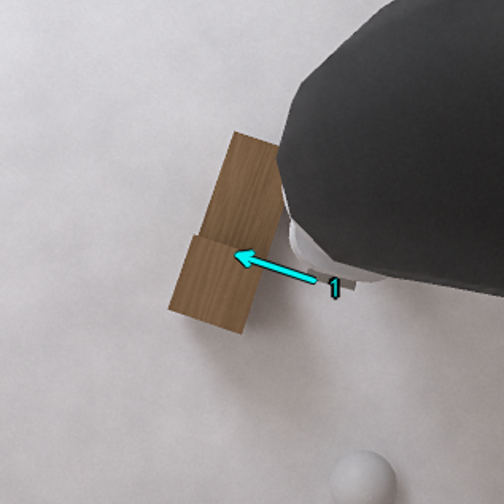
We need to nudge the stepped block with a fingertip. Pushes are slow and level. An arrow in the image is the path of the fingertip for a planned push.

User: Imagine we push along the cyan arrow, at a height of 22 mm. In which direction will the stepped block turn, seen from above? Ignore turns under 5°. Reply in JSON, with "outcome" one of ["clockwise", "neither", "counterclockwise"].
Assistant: {"outcome": "neither"}

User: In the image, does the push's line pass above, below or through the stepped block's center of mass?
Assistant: Through it

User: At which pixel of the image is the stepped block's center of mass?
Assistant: (230, 251)

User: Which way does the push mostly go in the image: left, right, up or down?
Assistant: left

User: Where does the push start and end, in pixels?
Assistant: From (314, 280) to (238, 254)
